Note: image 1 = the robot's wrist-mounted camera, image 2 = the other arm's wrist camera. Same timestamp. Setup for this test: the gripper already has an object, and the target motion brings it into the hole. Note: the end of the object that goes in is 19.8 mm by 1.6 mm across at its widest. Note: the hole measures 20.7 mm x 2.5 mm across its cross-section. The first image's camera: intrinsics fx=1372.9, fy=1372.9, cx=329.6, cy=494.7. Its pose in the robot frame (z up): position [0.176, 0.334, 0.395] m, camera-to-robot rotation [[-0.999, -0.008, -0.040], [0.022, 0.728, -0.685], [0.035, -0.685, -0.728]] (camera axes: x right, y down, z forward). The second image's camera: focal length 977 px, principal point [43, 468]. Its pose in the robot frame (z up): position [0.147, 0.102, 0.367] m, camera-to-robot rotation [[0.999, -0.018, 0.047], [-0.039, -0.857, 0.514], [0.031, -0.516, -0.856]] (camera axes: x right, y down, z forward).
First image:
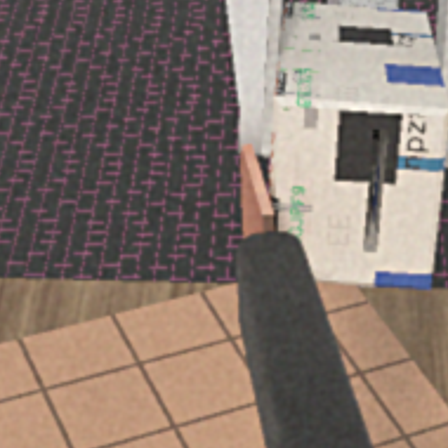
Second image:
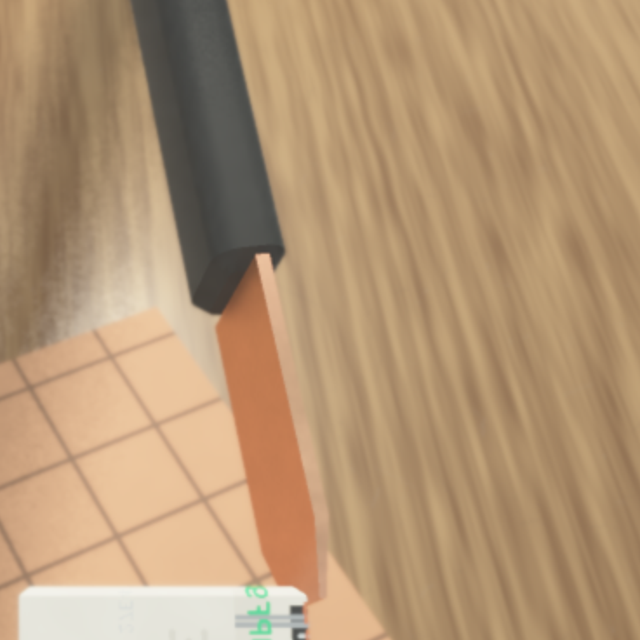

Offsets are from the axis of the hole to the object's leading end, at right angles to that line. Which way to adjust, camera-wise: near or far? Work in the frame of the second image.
Near.

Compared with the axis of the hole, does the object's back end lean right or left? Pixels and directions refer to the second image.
Left

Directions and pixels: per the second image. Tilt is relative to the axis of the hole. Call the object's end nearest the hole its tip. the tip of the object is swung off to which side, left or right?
right

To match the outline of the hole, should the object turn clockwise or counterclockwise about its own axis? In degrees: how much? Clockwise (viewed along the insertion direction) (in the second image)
3.9 deg clockwise

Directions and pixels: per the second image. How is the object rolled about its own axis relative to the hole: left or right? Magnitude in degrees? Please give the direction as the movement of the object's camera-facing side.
3.9 deg right

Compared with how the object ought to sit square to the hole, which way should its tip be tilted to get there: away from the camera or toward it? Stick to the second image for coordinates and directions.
Toward it

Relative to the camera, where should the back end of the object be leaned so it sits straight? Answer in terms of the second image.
Away from the camera
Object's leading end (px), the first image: [244, 189]
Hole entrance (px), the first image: [375, 192]
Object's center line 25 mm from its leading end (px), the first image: [259, 245]
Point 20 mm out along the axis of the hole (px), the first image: [378, 237]
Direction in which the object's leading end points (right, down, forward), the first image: [-0.14, -0.52, 0.84]
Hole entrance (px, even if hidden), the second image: [119, 605]
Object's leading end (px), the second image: [307, 604]
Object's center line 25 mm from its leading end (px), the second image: [262, 398]
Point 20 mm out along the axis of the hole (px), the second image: [115, 436]
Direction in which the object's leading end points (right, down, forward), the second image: [0.14, 0.95, -0.26]
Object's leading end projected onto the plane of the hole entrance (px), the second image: [307, 606]
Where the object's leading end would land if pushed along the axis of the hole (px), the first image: [244, 188]
